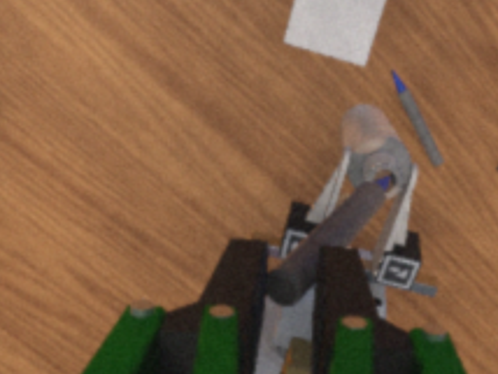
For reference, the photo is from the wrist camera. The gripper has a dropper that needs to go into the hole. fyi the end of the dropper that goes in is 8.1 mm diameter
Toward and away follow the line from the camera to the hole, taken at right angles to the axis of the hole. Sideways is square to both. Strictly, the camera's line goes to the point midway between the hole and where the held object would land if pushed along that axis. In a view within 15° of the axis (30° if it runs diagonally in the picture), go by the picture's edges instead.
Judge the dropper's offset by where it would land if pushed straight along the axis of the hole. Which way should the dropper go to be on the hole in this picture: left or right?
left
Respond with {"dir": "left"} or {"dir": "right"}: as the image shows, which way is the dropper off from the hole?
{"dir": "right"}
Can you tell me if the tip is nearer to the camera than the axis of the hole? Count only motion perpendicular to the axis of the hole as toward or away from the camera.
Yes
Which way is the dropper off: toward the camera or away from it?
Toward the camera, 3.1 mm.
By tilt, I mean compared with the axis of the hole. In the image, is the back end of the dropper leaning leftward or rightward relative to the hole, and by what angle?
Leftward, 23°
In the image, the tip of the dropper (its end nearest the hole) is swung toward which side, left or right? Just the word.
right
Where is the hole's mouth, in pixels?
(384, 181)
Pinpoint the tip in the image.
(387, 178)
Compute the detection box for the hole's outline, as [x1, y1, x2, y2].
[372, 169, 396, 192]
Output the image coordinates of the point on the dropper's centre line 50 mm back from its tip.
(339, 228)
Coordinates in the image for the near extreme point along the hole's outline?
(380, 170)
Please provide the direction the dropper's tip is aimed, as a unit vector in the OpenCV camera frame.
[0.42, -0.41, 0.81]
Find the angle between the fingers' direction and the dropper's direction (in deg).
24°
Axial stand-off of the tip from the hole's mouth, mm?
Unclear at this size: about 0 to 26 mm. A closer look would help.
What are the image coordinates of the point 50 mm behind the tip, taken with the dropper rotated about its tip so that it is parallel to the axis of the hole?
(406, 220)
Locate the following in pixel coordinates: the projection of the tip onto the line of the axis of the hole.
(387, 187)
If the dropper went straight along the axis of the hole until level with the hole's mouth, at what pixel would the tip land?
(385, 172)
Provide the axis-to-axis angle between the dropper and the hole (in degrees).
24°
